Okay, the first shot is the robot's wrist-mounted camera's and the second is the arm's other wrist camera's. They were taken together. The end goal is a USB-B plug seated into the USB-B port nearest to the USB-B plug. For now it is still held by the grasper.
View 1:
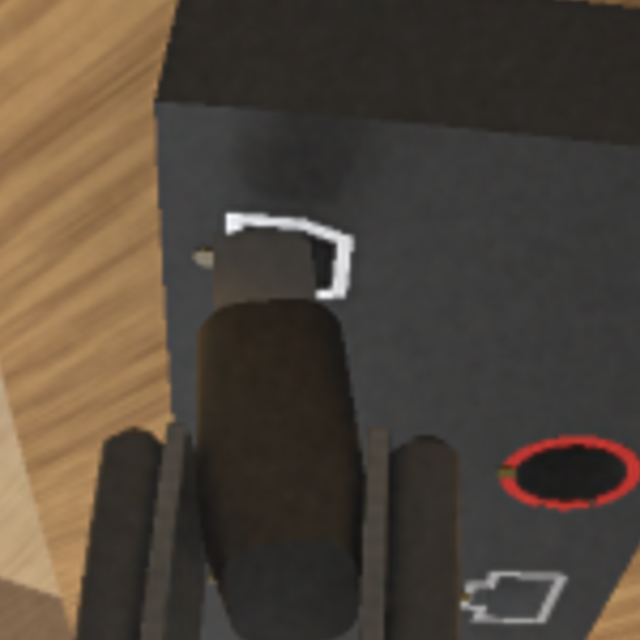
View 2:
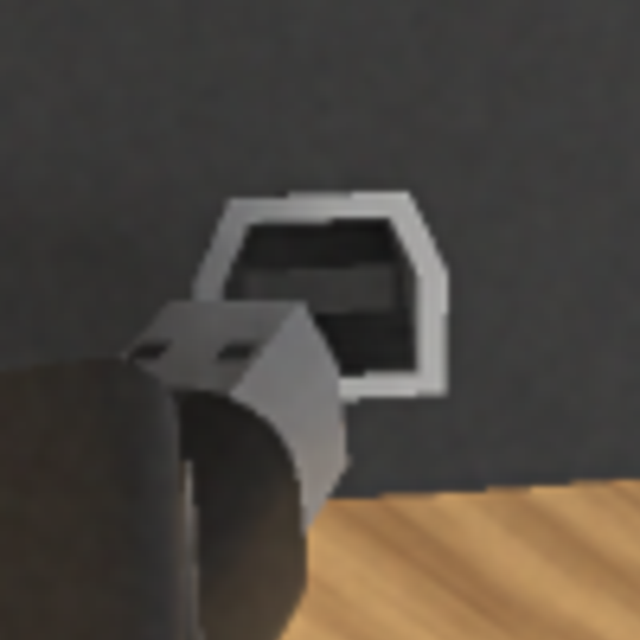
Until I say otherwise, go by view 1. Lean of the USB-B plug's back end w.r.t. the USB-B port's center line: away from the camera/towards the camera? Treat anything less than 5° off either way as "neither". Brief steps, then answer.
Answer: If it were straight, the USB-B plug would be seen about 51° from end-on
It's seen about 34° from end-on
Its back end leans 51 - 34 = 17° towards the camera, so its tip points away from the camera
=> Towards
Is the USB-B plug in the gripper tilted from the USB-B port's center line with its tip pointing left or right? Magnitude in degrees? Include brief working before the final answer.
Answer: Tip at x=264, y=270
30 mm back along its center line: x=287, y=547
If it were straight, that would be at x=228, y=627
The difference has a component of 50.9 px right
At about 15.96 px/mm, that's 50.9 / 15.96 = 3.2 mm
Its back end leans asin(3.2 / 30) = 6° that way, so its tip points left
=> Left, 6°
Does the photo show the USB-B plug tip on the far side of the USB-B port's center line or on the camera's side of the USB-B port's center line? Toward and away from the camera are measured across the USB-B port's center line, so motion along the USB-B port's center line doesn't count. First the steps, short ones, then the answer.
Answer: View 1: tip at x=264, y=270, USB-B port at x=287, y=261
View 2: tip at x=247, y=380, USB-B port at x=321, y=300
Let g be the gap along the axis, d the offset away from view 1's camera, and s the offset to the right in view 1
s ≈ -1.7 mm
In view 1 it looks 0.9 mm out along the axis: 0.77 g + 0.64 d + 0.01 s = 0.9
In view 2 it looks -3.3 mm across the axis (right is positive): 0.99 d + 0.11 s = -3.3
Solving: g = 3.8 mm, d = -3.1 mm
=> Camera's side
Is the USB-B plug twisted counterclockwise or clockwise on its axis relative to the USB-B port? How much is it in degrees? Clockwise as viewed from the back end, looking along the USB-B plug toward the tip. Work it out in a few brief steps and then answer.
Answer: Across its tip, its midline runs from x=218, y=274 to x=311, y=266
Matched to the USB-B port, that would run from x=218, y=270 to x=311, y=270
So it's rolled about 6° counterclockwise
=> Counterclockwise, 6°
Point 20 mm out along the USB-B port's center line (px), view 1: x=267, y=473
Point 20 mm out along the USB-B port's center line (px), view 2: x=346, y=577
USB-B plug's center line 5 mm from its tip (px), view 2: x=209, y=430
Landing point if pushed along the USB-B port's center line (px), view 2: x=246, y=336
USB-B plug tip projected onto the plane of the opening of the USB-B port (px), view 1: x=269, y=234
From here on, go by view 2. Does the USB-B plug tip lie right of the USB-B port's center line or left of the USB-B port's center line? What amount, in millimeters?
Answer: Left, 3.3 mm
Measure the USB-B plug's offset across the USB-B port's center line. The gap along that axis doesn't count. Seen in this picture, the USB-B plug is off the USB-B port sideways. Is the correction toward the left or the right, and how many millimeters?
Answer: Toward the right, 3.3 mm
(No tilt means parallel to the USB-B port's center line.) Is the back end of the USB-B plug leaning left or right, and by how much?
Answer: Left, 17°
